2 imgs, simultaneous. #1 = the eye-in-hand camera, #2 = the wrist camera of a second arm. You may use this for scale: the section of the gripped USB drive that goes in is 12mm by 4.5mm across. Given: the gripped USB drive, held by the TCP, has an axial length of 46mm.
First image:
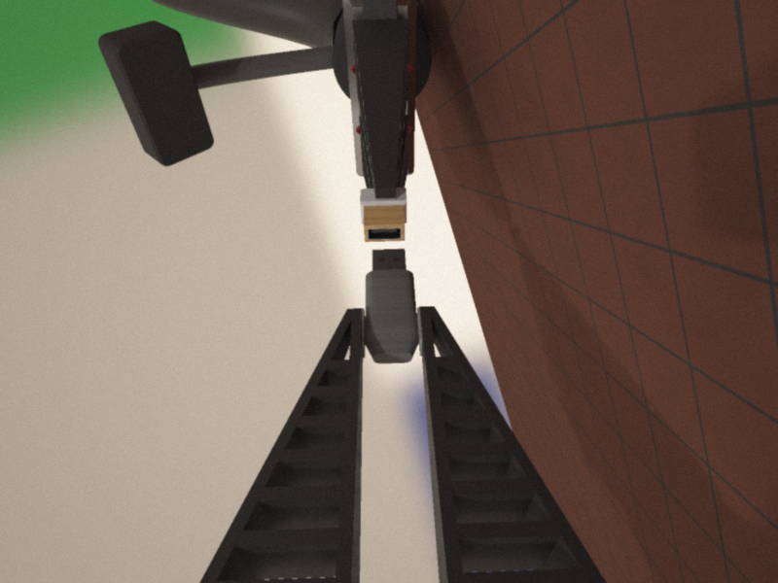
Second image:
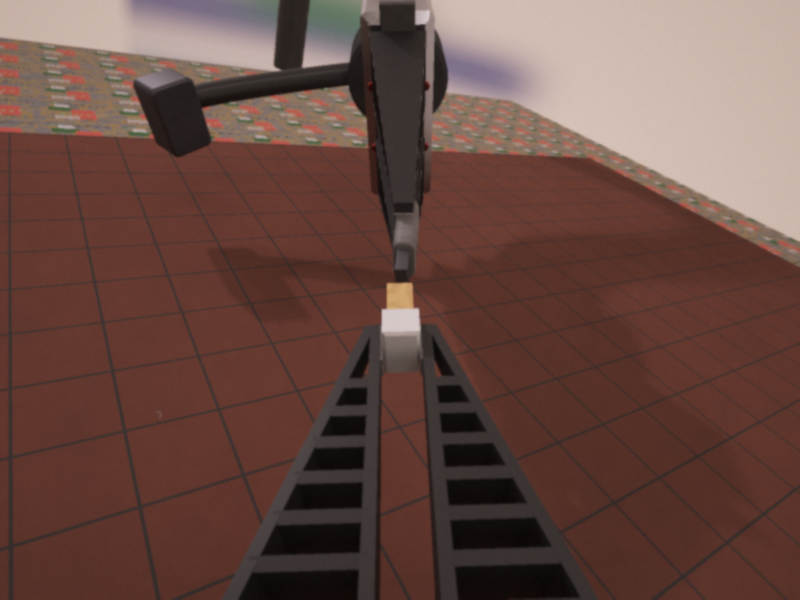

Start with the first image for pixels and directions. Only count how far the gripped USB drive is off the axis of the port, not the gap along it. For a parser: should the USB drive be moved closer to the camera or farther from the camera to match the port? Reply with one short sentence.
It should be moved closer to the camera.
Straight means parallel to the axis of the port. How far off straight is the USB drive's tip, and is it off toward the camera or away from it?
5°, toward the camera
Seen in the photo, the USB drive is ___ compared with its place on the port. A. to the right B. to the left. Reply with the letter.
A
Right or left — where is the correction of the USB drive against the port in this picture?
Left
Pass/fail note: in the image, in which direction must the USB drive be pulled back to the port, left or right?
Left
